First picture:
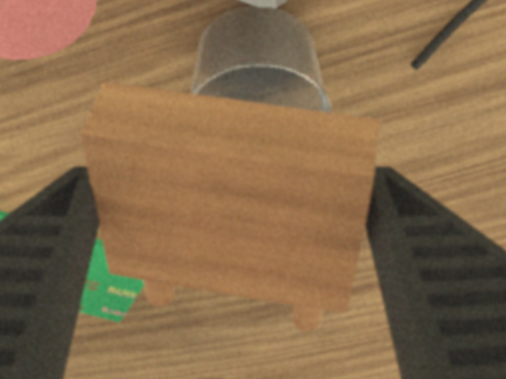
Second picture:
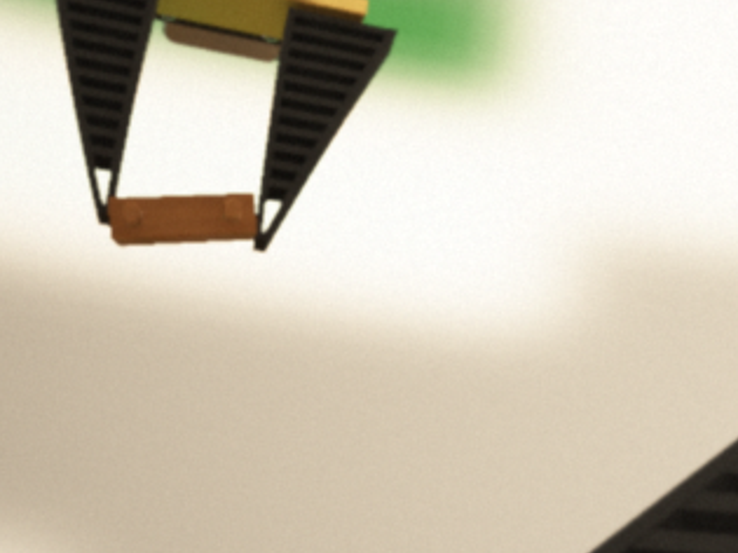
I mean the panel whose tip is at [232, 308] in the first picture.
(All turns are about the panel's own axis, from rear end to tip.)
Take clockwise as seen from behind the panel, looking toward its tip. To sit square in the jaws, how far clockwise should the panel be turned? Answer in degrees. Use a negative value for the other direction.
-11
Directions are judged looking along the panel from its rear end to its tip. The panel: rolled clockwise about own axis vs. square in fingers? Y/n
yes
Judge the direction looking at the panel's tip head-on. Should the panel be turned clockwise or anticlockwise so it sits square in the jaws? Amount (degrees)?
clockwise, 11°
